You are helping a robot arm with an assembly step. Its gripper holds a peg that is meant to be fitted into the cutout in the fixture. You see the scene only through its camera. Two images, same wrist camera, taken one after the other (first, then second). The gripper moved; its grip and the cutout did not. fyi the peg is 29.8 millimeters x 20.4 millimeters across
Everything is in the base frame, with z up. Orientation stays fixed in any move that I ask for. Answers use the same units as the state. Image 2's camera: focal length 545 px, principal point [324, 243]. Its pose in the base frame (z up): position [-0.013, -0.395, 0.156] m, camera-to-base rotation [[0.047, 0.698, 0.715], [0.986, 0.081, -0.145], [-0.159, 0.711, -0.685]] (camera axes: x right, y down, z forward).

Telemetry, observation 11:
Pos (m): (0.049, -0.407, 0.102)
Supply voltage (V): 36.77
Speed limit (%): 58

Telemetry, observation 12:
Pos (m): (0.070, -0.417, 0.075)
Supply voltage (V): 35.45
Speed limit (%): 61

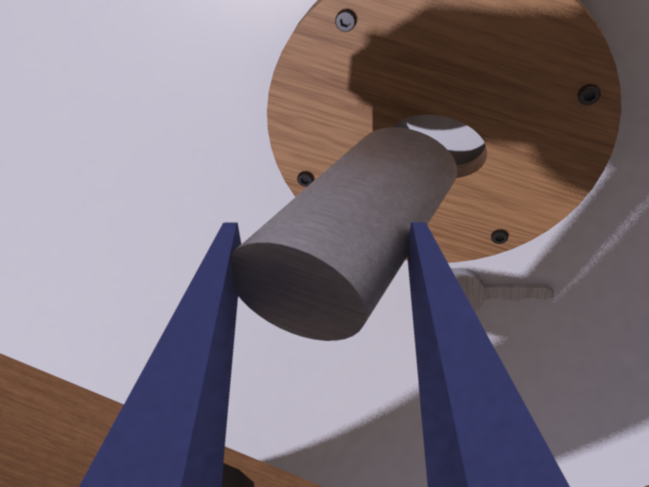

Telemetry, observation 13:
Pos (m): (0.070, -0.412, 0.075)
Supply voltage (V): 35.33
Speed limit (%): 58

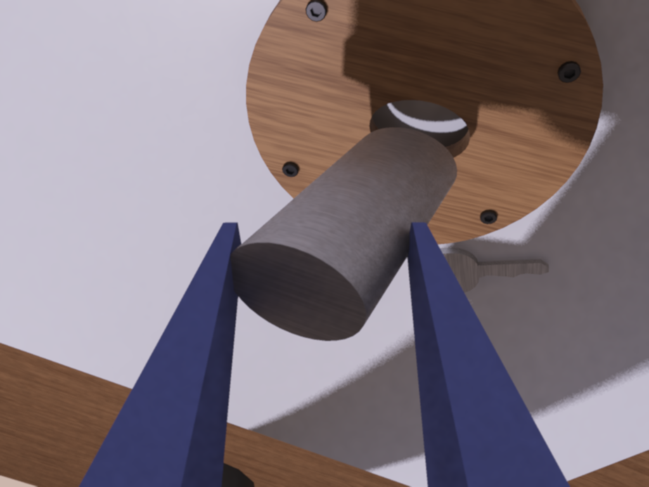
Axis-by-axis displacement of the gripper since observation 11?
(0.021, -0.005, -0.027)
